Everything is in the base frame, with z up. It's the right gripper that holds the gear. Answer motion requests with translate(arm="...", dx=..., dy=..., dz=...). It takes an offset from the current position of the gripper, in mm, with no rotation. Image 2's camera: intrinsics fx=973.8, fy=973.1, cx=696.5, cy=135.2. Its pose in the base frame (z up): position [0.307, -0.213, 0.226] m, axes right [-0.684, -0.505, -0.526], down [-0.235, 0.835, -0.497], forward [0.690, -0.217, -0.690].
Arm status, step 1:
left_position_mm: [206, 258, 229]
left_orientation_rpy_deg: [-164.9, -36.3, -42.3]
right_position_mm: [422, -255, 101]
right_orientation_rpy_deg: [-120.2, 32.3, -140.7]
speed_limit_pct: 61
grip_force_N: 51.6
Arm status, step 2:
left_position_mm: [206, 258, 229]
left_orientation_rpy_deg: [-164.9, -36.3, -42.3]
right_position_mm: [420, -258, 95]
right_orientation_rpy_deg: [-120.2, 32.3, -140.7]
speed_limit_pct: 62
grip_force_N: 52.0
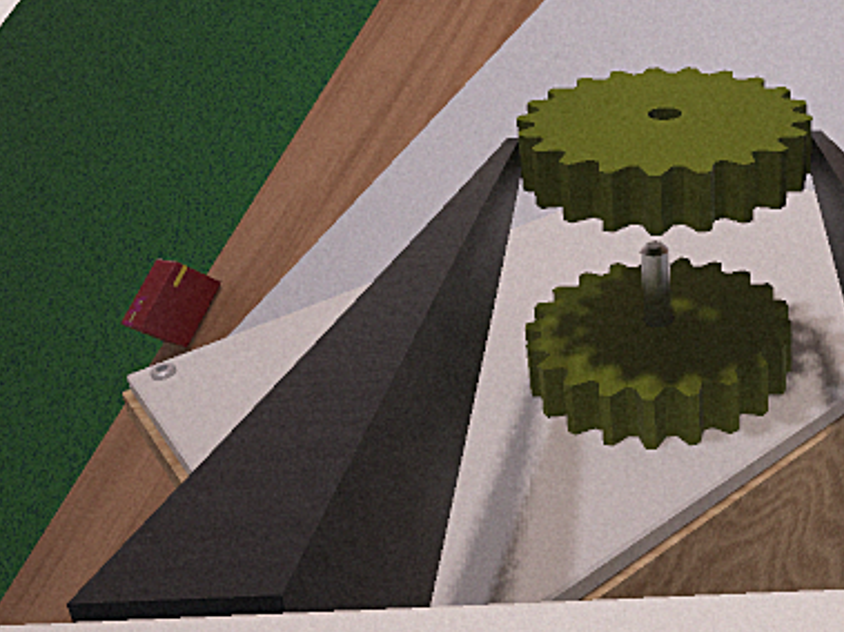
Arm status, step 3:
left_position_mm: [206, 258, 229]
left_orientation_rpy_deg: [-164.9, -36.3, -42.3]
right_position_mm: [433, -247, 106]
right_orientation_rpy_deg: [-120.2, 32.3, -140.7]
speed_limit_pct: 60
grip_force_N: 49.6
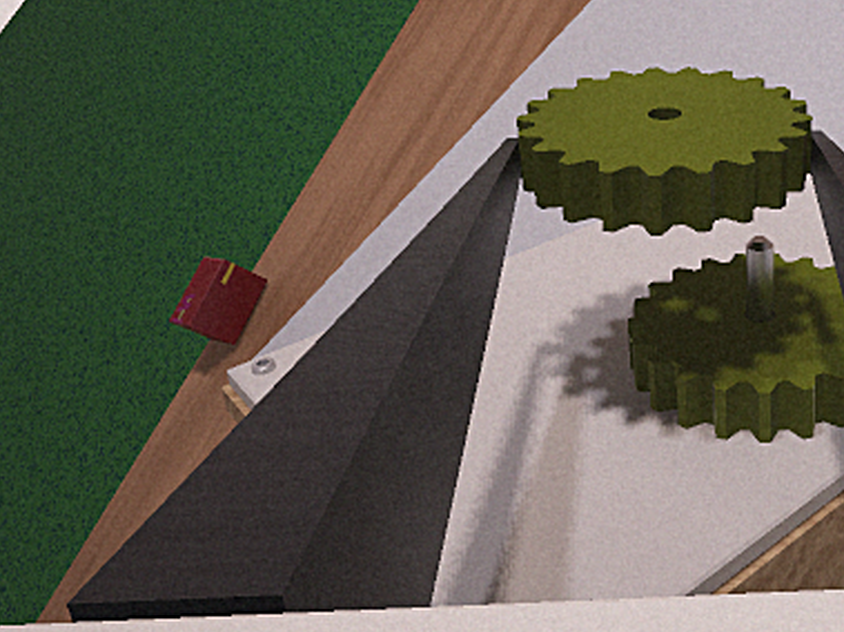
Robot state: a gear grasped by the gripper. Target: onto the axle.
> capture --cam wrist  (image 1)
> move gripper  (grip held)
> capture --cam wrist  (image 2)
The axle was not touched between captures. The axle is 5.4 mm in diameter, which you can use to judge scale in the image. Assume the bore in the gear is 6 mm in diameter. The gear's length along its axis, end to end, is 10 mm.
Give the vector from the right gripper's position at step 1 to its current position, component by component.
[11, 8, 5]
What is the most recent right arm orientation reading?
[-120.2, 32.3, -140.7]
